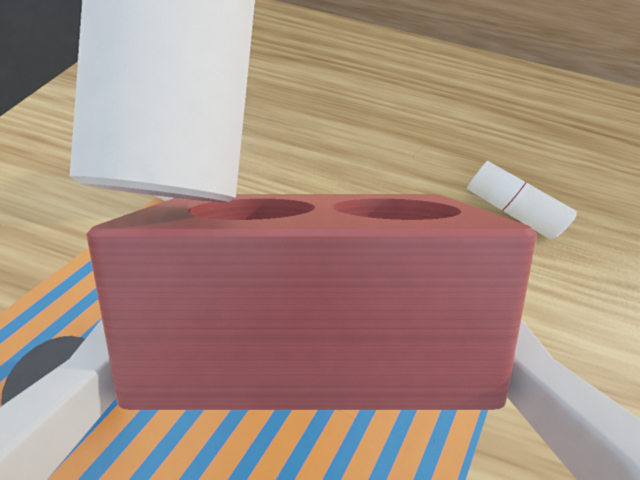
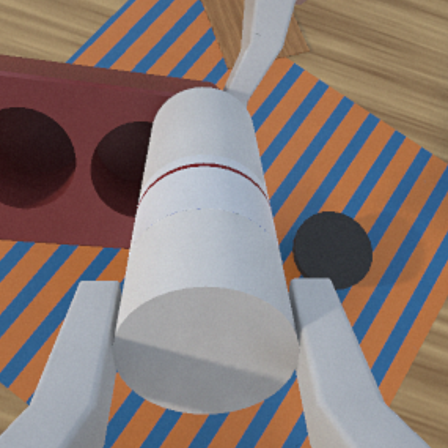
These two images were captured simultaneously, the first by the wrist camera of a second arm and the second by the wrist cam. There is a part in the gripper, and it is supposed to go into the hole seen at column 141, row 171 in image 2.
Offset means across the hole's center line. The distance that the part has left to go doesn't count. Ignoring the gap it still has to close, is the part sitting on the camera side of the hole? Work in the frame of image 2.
Yes
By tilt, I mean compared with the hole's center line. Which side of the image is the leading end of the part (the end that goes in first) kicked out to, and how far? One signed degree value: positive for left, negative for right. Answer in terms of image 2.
-11°
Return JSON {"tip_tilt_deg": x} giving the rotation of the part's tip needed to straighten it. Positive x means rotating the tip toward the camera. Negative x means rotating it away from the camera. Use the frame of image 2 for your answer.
{"tip_tilt_deg": -9}
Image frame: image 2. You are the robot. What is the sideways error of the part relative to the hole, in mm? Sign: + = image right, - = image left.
+20 mm
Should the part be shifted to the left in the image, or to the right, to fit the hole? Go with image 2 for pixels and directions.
It should be shifted to the left.
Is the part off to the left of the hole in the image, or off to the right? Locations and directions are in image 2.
It's off to the right.
